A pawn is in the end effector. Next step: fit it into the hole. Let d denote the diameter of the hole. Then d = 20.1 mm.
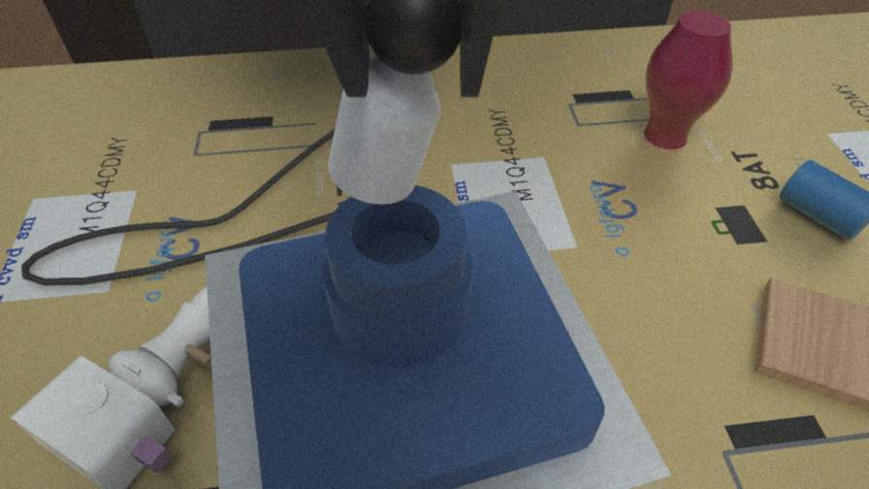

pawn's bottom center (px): (371, 173)
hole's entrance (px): (395, 230)
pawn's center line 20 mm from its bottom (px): (393, 97)
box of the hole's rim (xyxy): [351, 199, 439, 264]
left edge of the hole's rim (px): (351, 234)
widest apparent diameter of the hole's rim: 89 px
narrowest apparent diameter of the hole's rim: 65 px
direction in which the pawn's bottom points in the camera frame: [-0.28, 0.64, 0.72]
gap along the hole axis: 13.6 mm
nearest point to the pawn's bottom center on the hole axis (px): (392, 186)
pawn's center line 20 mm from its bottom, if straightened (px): (364, 93)
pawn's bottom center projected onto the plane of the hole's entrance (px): (376, 217)

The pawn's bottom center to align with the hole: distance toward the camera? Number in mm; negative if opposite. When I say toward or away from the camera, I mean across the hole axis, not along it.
4.5

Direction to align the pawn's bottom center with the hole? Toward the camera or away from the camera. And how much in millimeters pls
4.5 mm toward

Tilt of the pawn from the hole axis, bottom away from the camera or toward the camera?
away

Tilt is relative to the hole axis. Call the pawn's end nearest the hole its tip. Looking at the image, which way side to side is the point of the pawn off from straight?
Left

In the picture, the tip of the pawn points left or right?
left

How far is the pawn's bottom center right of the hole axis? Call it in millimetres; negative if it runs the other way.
-4.1
